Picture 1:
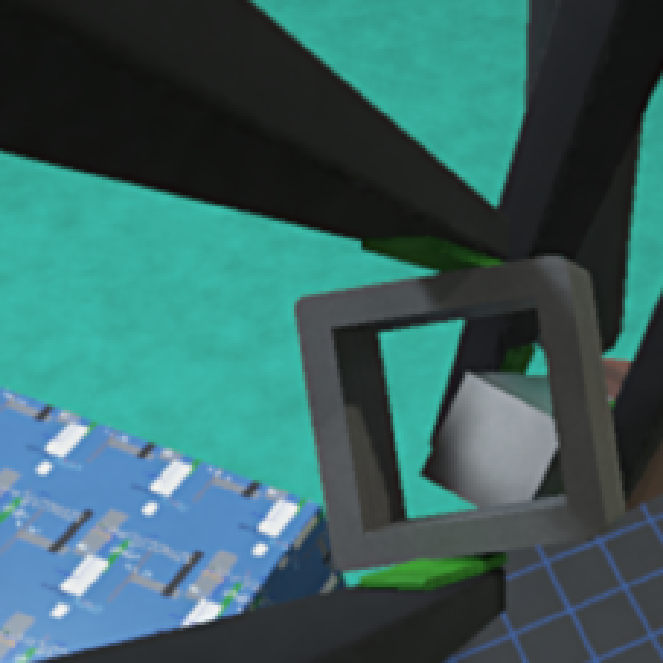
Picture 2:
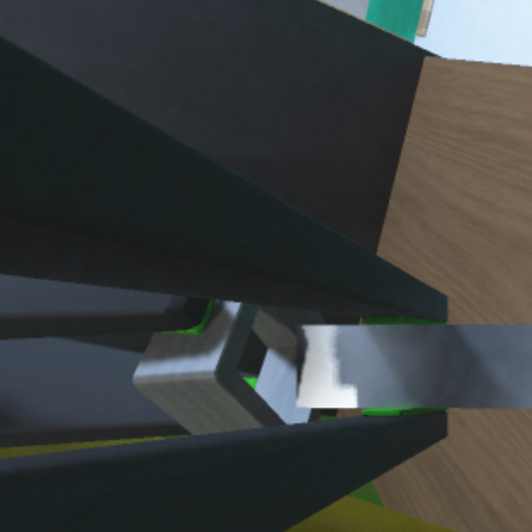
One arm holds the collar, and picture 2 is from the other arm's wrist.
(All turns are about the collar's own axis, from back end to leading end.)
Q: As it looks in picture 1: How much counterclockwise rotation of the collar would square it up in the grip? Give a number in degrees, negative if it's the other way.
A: -9
